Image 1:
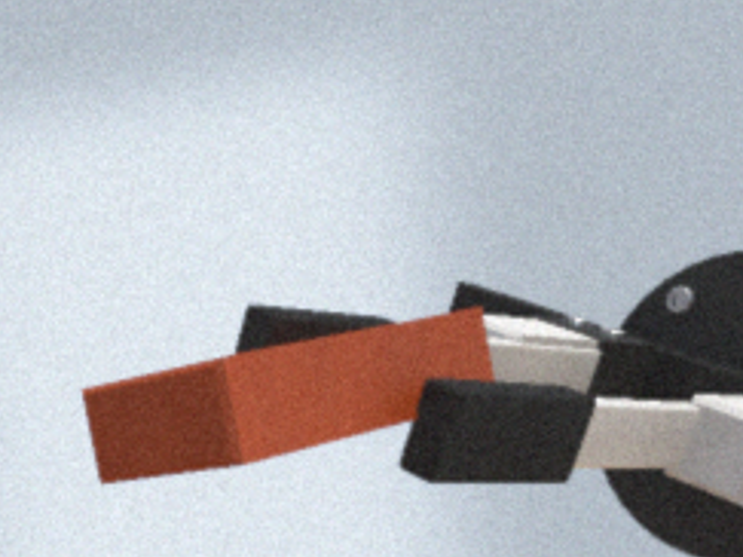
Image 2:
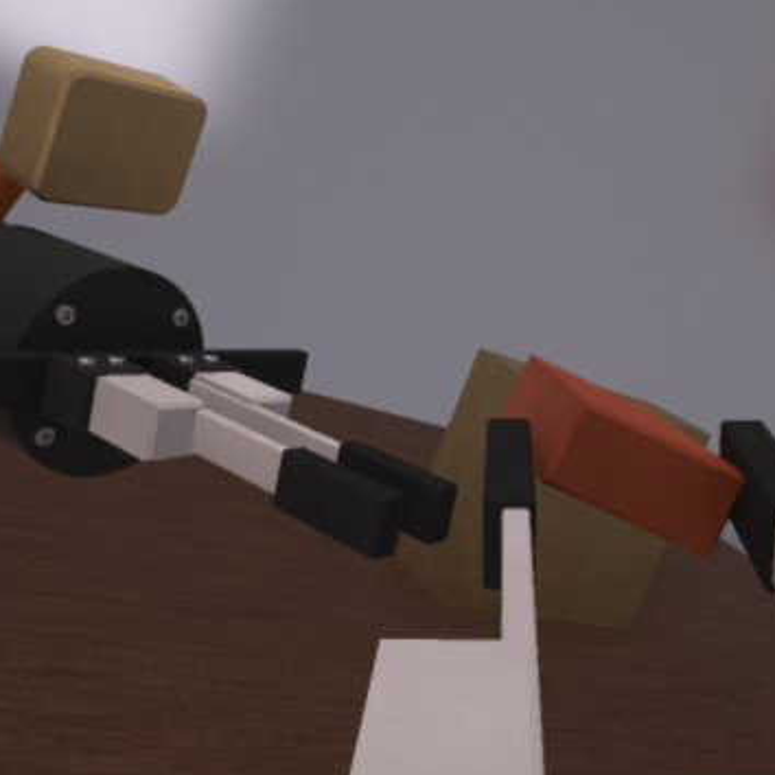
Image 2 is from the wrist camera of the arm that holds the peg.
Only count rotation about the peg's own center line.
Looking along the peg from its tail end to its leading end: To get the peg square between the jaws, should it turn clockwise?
No
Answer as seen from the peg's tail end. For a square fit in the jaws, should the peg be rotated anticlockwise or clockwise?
Anticlockwise
